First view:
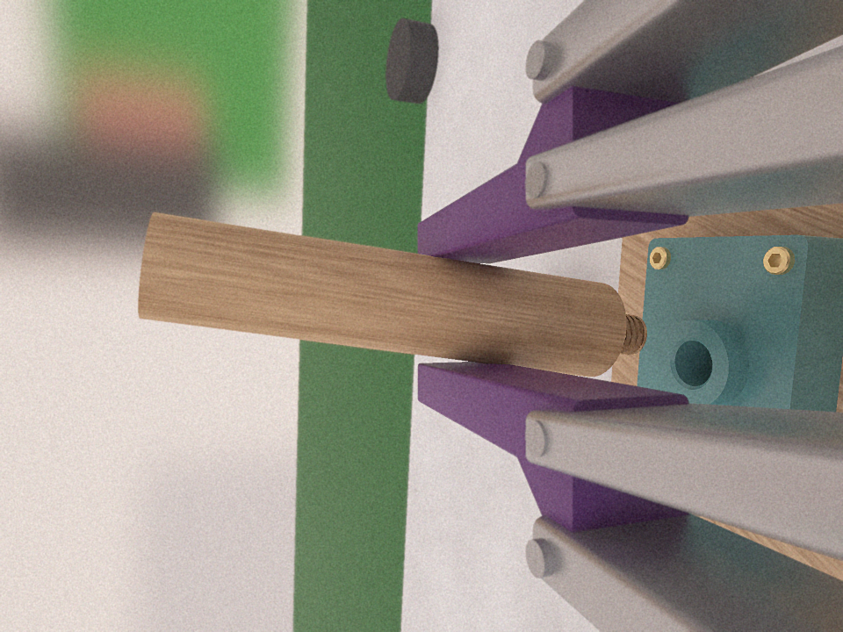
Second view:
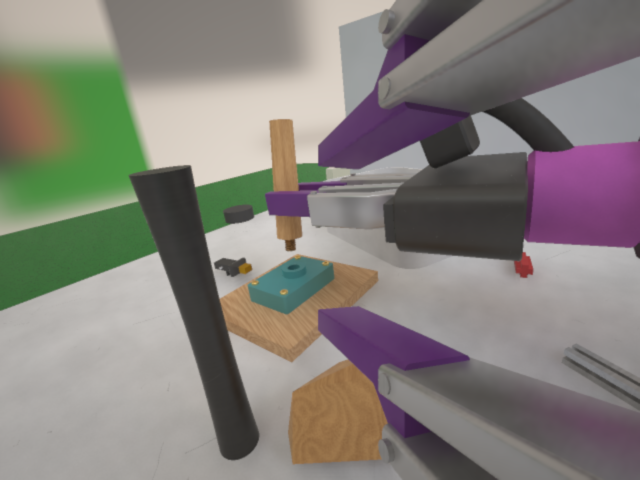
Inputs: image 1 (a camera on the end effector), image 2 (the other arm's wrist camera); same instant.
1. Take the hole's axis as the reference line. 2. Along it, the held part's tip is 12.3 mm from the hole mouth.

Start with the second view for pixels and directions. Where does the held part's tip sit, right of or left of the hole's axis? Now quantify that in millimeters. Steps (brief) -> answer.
Tip at (290, 249), hole at (293, 266)
Gap along the axis ≈ 12.3 mm
Pushed straight in, it lands at (292, 262)
Its miss has a component of 0.2 px left
Scale that way ≈ 1.13 px/mm
Offset = 0.2 / 1.13 = 0.2 mm
=> 0.2 mm left
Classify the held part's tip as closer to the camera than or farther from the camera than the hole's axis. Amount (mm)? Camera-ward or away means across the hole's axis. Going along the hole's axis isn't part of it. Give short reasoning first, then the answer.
The second view: tip at (290, 249), hole at (293, 266)
The first view: tip at (633, 335), hole at (690, 363)
Let g be the gap along the axis, d the offset away from the second view's camera, and s the offset to the right in the second view
s ≈ -0.1 mm
In the second view it looks 14.9 mm out along the axis: 0.91 g + 0.42 d = 14.9
In the first view it looks -7.4 mm across the axis (down is positive): -0.84 d - 0.54 s = -7.4
Solving: g = 12.3 mm, d = 8.9 mm
=> 8.9 mm farther
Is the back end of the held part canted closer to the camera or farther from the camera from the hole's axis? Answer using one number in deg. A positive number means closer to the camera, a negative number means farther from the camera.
-6
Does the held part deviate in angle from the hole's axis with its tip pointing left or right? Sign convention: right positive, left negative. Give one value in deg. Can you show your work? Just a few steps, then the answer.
Tip at (290, 249)
50 mm back along its center line: (286, 193)
If it were straight, that would be at (281, 194)
The difference has a component of 4.7 px right
At about 1.2 px/mm, that's 4.7 / 1.2 = 3.9 mm
Its back end leans asin(3.9 / 50) = 4° that way, so its tip points left
=> -4
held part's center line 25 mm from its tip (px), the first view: (547, 323)
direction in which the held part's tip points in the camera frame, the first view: [0.92, 0.13, 0.36]
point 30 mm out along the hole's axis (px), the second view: (288, 234)
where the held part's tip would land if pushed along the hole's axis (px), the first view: (672, 334)
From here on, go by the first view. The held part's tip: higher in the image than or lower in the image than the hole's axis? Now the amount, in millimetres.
7.2 mm higher
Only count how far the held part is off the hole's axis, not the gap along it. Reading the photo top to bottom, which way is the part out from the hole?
Toward the top
